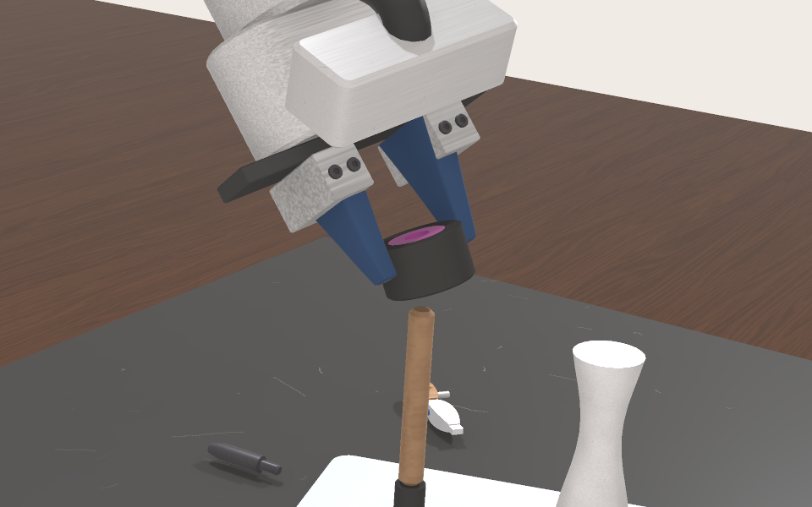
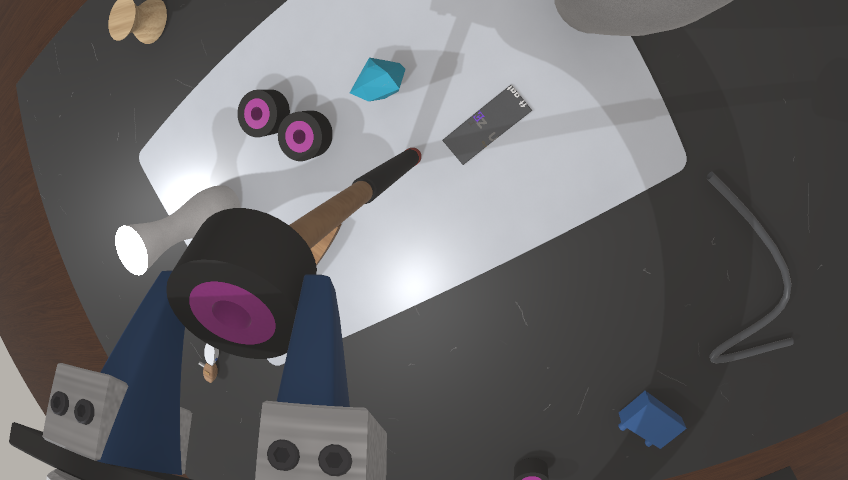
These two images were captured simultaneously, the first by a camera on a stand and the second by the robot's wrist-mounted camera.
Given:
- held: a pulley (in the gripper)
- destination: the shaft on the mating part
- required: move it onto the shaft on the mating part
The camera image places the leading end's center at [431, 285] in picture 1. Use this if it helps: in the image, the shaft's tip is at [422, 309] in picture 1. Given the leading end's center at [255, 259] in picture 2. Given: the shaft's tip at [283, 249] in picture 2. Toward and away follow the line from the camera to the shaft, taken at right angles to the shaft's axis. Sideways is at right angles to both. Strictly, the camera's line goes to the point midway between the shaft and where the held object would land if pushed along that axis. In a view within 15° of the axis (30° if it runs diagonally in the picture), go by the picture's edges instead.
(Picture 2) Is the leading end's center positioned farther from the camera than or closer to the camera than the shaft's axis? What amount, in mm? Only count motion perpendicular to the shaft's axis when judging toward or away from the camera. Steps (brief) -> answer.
Picture 2: leading end at [255, 259], shaft at [283, 249]
Picture 1: leading end at [431, 285], shaft at [422, 309]
Let g be the gap along the axis, d the offset away from picture 2's camera, and s the offset downward in picture 2
s ≈ -2.1 mm
In picture 2 it looks 7.3 mm out along the axis: 0.6 g + 0.8 d + 0.01 s = 7.3
In picture 1 it looks 8.5 mm out along the axis: 0.94 g + 0.34 d + 0.07 s = 8.5
Solving: g = 8.1 mm, d = 3.1 mm
So: Farther, 3.1 mm
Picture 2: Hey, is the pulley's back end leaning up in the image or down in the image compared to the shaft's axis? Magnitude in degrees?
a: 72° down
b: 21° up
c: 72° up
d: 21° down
d
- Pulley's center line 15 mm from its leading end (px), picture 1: [419, 244]
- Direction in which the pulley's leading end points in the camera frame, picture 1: [0.28, 0.94, 0.19]
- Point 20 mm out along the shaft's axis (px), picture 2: [241, 281]
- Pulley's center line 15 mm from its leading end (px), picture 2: [236, 303]
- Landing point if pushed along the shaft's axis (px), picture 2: [271, 248]
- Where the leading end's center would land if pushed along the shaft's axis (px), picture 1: [430, 306]
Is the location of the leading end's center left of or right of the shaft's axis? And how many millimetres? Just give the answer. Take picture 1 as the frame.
Right, 2.7 mm
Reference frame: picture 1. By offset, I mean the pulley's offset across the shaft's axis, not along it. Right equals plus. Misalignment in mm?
2.7 mm
